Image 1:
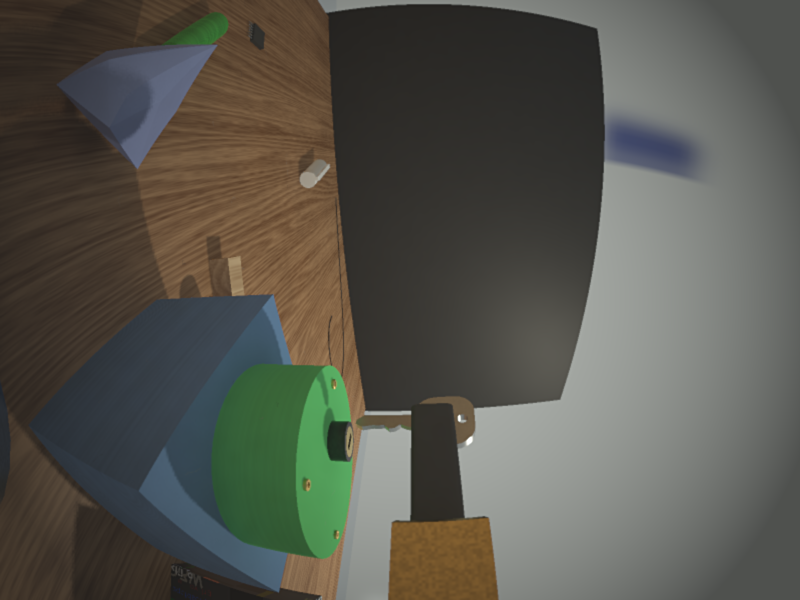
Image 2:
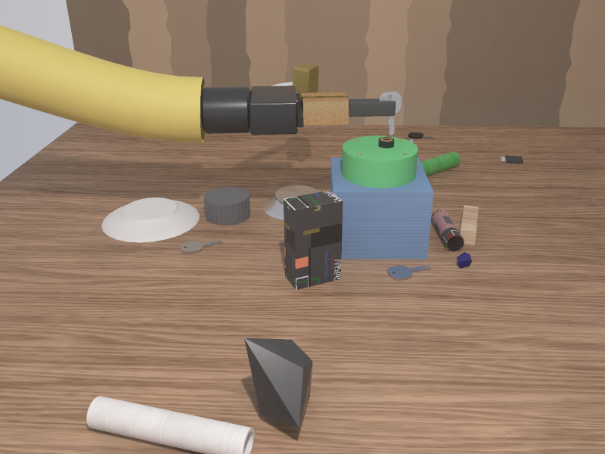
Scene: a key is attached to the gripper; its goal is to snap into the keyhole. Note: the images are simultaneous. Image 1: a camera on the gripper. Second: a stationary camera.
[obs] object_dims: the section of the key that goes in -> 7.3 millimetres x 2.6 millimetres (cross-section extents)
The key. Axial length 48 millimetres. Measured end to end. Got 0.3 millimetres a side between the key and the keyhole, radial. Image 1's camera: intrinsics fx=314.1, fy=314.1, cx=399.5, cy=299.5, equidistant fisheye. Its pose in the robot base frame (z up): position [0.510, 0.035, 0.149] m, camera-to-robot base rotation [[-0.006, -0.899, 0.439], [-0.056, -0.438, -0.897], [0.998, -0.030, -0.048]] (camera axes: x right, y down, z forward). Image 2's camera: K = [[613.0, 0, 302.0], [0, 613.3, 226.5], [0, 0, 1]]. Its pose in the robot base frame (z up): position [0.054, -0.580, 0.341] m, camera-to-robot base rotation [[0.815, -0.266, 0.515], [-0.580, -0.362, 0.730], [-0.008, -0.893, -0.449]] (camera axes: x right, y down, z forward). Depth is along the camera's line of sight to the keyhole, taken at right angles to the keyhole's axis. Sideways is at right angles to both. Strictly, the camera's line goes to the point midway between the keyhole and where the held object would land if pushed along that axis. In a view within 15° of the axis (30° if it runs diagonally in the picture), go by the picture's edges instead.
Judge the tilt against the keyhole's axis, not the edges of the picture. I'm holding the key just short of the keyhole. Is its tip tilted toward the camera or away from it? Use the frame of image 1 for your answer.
Away from the camera.
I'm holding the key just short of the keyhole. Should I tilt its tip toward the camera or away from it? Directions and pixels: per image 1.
Toward the camera.
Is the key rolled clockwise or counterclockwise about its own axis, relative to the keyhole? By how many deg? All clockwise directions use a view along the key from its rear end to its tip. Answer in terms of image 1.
Can't tell exactly from this view: probably between 5° clockwise and 22° counterclockwise. I'd look again from closer, or from another side.
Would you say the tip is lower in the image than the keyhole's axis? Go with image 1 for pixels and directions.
No
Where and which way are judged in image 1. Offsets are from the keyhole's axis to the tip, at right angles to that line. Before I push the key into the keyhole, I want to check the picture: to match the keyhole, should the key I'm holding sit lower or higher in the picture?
lower
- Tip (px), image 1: (356, 423)
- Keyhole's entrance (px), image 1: (349, 441)
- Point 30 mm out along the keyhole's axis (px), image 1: (421, 442)
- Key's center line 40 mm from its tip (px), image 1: (453, 421)
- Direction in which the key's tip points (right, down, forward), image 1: [-0.98, 0.09, 0.17]
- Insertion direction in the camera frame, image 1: [-1.00, 0.03, 0.05]
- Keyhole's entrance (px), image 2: (386, 139)
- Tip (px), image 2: (391, 135)
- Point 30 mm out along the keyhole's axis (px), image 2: (388, 113)
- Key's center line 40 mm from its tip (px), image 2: (389, 99)
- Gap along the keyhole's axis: 3.2 mm
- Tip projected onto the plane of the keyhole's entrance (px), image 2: (391, 137)
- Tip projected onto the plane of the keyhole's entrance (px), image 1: (349, 423)
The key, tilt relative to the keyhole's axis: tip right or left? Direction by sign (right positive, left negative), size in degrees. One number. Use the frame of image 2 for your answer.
5
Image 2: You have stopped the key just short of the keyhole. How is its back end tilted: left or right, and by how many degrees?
Left, 5°
